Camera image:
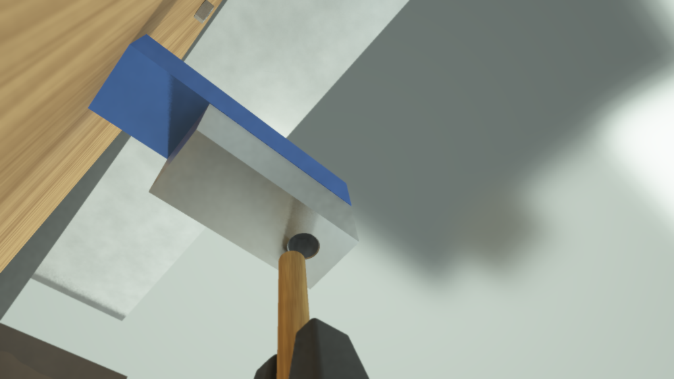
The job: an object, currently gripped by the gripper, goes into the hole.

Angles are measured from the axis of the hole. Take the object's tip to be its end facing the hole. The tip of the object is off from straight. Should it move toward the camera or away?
toward

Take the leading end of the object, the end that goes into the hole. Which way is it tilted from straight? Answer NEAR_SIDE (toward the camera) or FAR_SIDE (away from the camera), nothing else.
FAR_SIDE

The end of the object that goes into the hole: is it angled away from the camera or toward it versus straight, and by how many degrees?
Away from the camera, 2°

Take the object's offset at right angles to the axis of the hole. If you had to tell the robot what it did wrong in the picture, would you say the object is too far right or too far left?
I'd say it's too far left.

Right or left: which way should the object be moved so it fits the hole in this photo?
right

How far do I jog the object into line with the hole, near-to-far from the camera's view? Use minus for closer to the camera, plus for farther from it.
-3.9 mm
